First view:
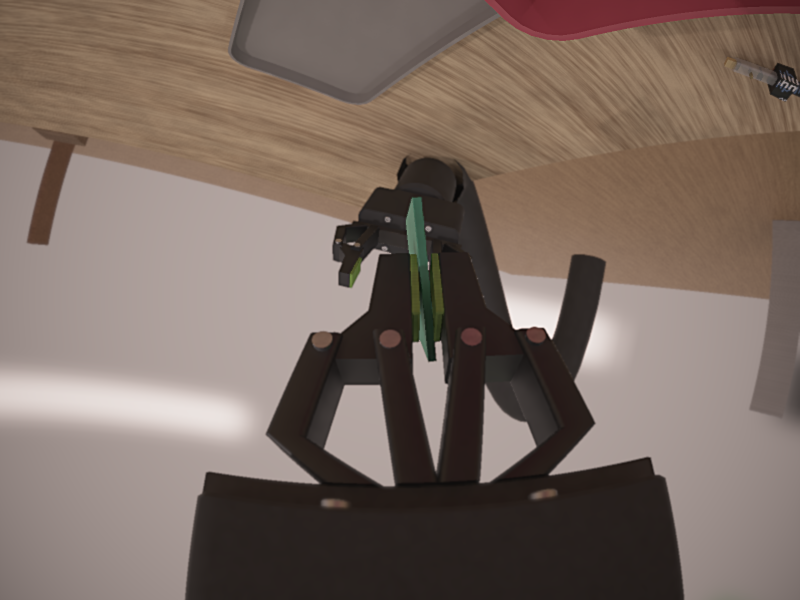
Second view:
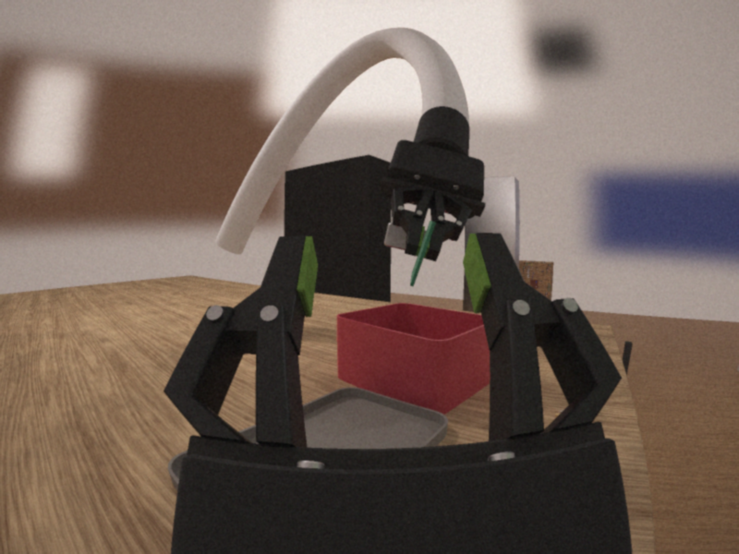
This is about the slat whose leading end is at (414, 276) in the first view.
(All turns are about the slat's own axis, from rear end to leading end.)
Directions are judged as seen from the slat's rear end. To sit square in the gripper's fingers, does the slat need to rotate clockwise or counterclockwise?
clockwise

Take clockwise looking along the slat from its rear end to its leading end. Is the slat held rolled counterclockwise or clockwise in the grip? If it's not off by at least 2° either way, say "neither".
counterclockwise
